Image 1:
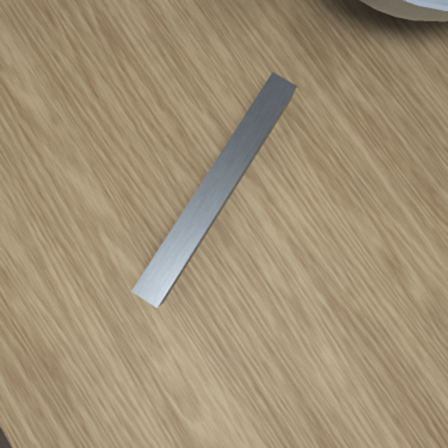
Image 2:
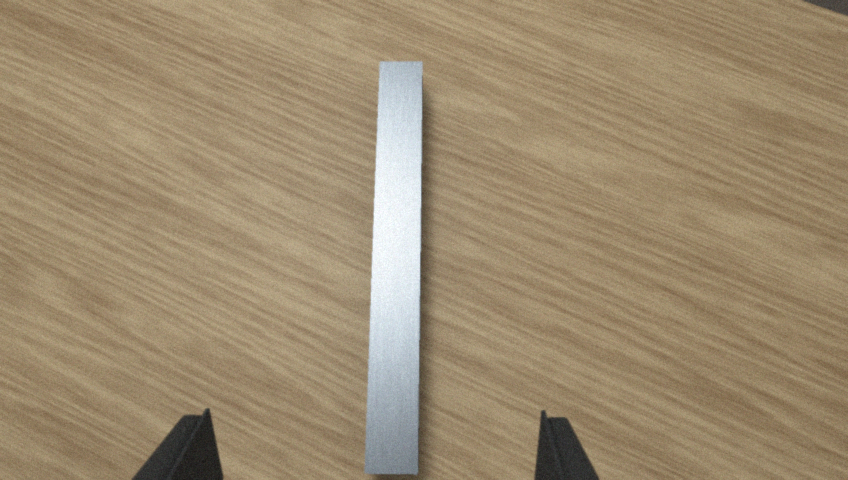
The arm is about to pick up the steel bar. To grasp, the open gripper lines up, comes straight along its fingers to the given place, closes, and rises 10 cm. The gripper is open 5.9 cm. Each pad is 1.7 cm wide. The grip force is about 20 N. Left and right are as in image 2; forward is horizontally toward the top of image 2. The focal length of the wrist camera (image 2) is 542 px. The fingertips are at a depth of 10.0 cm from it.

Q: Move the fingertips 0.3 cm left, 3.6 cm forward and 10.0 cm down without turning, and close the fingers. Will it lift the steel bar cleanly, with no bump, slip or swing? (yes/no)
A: yes

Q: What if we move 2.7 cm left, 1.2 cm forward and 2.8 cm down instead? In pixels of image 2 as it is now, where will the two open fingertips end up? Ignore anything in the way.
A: (157, 382) and (401, 384)

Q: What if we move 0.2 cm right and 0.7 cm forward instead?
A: (233, 405) and (548, 407)
